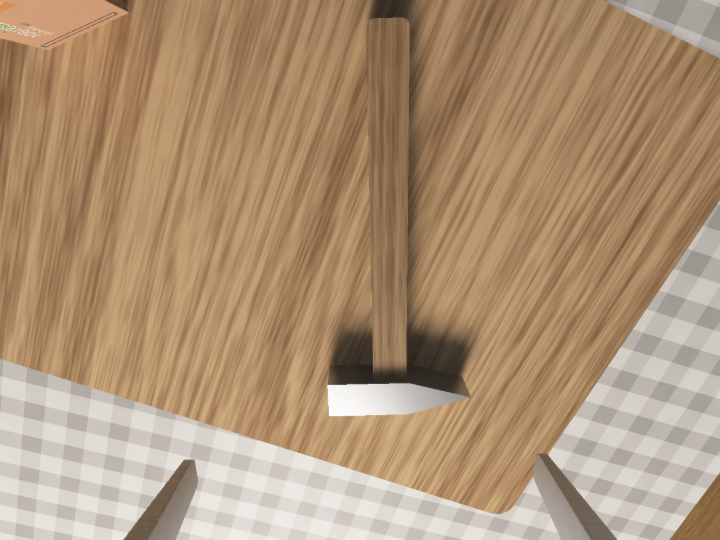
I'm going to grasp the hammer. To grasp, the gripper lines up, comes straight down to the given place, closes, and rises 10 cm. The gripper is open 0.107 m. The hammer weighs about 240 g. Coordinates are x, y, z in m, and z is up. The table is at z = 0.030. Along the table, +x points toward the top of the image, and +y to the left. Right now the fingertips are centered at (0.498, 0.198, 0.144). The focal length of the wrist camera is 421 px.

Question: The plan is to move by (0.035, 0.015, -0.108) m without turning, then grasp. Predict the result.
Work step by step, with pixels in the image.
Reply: Open fingertips: (234, 261) and (435, 257)
Their height above the table: 0.006 m
Way in: clear.
The fingers overlap it by 0.009 m from their tips.
Width at the pads: 0.023 m
Once gripped, the pads press on it about 15° from head-on.
Weight: about 240 g
Center of mass: (384, 369), 0.066 m horizontally from the middle of where it's gripped
That's more twist than the pads can resist.
Answer: It swings in the fingers, since they grip too far from its center of mass.

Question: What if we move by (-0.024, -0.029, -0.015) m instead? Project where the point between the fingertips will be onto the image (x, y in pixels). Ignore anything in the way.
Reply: (442, 487)

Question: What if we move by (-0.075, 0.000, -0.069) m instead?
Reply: (362, 480)

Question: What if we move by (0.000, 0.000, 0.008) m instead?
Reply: (365, 486)

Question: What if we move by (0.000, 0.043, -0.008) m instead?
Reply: (235, 448)

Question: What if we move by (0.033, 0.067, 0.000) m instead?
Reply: (135, 377)

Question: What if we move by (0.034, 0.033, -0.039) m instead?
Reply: (276, 315)

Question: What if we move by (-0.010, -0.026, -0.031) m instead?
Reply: (429, 427)
